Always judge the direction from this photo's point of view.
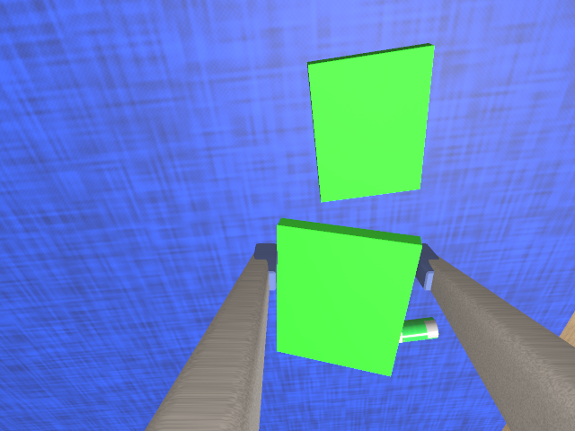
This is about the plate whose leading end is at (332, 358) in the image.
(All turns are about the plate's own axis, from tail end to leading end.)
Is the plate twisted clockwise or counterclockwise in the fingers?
clockwise

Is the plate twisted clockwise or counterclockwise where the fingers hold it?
clockwise
